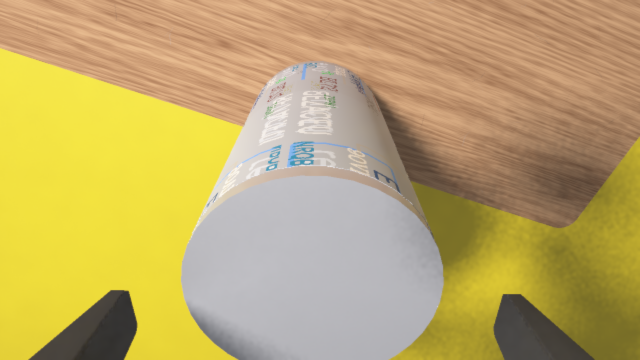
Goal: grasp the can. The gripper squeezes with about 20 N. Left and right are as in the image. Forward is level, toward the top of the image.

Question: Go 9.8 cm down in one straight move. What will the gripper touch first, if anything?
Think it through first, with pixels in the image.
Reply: Path of the gripper's tip: [316, 309] to [317, 150]
Height above the table: 12.7 cm to 2.9 cm
Nothing is in the way.
Answer: Nothing
